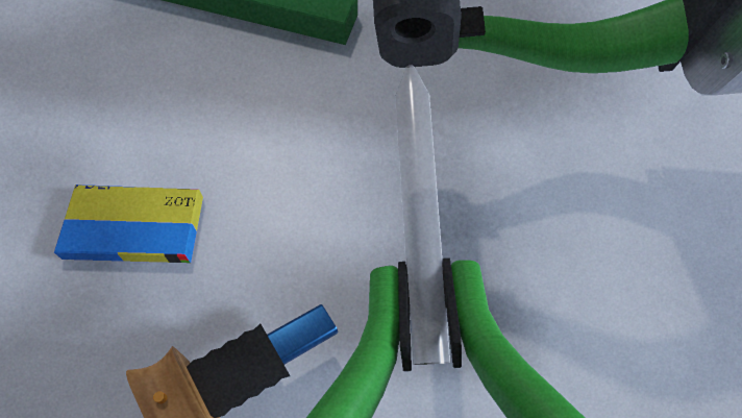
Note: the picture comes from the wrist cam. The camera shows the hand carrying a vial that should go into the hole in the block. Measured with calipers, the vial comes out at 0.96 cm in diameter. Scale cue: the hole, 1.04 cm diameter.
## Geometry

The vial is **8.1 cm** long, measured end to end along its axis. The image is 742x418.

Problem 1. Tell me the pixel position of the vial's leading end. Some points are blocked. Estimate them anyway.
(410,67)
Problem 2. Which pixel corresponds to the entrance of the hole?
(413,31)
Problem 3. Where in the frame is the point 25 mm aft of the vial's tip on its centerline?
(416,152)
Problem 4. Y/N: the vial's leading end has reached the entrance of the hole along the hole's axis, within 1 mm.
No
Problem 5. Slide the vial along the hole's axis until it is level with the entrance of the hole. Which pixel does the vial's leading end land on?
(407,31)
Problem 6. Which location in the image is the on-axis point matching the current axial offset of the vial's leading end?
(416,66)
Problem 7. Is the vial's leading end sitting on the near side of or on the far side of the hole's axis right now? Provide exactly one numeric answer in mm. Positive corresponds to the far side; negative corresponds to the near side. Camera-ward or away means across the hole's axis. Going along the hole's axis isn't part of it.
+0.1
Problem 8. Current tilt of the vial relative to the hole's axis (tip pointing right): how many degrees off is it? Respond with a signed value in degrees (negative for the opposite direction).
0
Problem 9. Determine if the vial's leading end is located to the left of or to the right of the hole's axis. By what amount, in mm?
1.7 mm left
